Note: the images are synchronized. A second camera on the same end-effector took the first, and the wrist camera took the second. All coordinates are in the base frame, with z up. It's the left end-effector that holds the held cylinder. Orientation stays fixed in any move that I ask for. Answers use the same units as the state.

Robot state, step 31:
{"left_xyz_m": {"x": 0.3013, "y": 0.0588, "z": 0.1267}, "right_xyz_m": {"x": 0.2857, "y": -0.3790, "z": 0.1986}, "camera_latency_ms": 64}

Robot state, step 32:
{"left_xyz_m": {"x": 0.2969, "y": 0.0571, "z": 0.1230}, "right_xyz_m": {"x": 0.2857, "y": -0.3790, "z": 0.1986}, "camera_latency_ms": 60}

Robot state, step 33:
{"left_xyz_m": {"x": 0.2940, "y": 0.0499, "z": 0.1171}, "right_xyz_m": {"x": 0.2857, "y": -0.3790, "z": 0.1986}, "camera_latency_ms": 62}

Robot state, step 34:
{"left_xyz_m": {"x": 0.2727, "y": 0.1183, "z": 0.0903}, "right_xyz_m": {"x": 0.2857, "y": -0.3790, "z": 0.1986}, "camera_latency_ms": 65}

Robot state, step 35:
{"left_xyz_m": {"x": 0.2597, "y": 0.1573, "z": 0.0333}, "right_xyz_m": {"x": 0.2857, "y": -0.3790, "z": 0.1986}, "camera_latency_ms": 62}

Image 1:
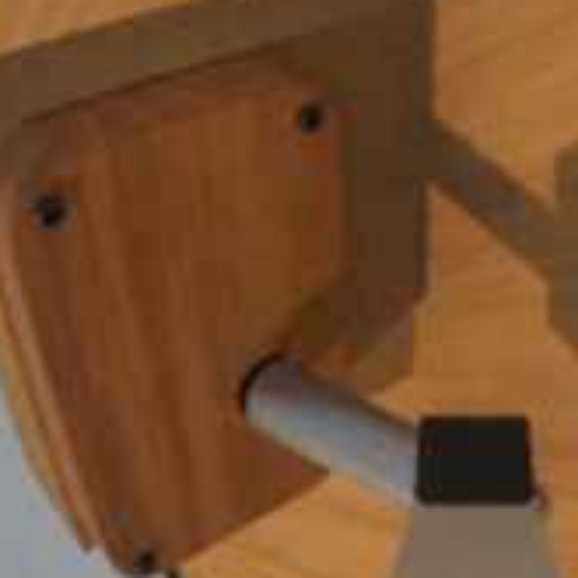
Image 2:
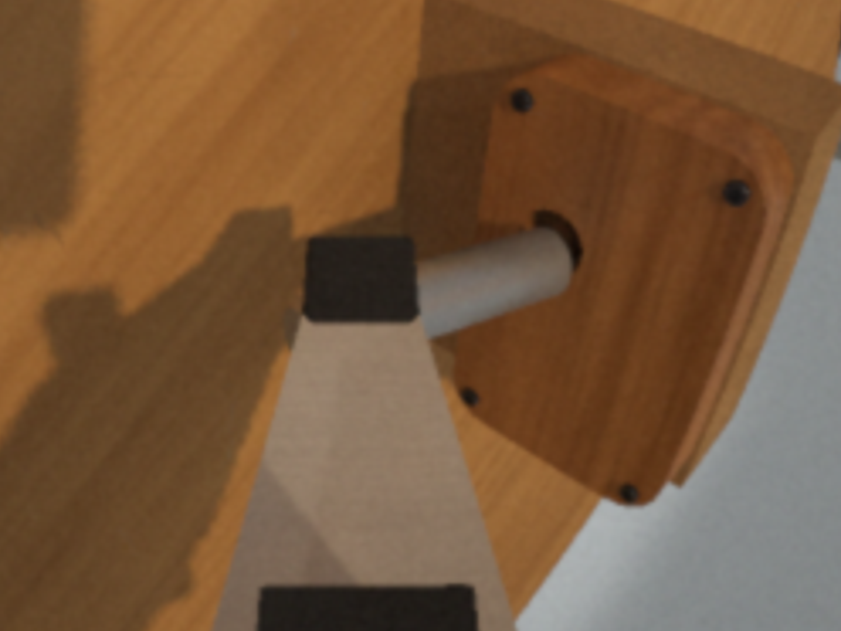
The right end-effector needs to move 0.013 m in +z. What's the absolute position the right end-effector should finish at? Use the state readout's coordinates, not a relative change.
{"x": 0.2857, "y": -0.3790, "z": 0.2116}
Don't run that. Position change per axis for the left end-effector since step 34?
{"x": -0.0130, "y": 0.0390, "z": -0.0570}
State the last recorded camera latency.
62 ms
